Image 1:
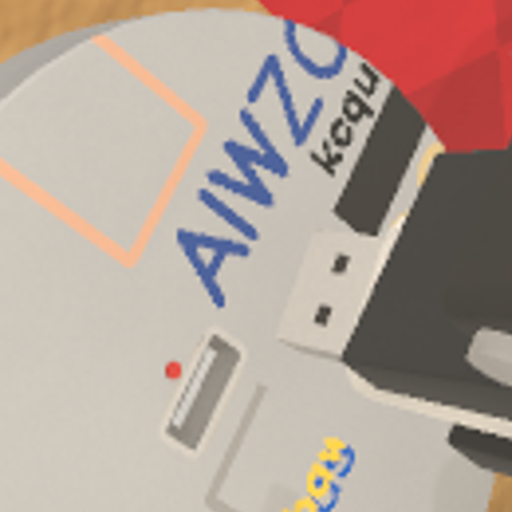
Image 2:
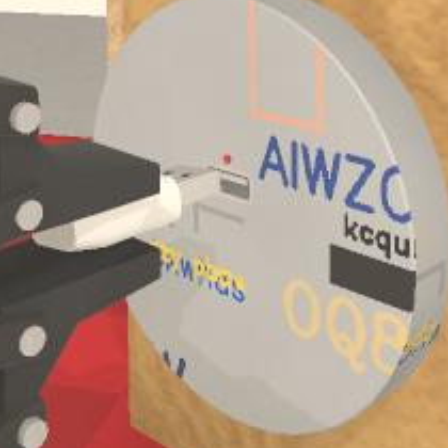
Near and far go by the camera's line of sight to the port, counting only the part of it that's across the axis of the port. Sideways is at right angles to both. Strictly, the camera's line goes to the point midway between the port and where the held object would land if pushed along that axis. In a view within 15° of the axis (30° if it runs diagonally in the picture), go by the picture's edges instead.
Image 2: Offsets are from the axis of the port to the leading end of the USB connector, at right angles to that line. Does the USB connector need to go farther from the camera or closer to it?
Farther from the camera, by 13.0 mm.
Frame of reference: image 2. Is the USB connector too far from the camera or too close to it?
Too close to the camera, by 13.0 mm.
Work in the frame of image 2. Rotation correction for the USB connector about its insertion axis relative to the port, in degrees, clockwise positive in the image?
+9
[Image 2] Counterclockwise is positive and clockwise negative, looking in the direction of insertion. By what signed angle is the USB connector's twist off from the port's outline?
+9°
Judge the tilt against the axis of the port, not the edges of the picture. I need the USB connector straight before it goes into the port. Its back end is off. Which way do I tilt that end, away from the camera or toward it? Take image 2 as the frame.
Toward the camera.
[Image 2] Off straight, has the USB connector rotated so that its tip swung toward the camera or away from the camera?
Toward the camera
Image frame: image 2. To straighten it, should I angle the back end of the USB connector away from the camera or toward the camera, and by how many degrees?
Toward the camera, 2 degrees
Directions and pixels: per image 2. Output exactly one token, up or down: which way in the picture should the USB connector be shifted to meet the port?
down
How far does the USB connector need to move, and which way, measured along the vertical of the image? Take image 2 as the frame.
2.7 mm toward the bottom
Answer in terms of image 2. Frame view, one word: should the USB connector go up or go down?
down
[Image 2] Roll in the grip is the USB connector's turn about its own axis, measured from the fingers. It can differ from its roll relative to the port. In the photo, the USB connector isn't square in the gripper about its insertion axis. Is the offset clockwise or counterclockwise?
Counterclockwise
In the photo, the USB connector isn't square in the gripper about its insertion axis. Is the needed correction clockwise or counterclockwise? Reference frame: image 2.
Clockwise
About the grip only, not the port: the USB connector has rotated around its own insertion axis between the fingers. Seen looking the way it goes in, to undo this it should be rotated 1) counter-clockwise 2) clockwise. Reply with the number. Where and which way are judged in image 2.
2
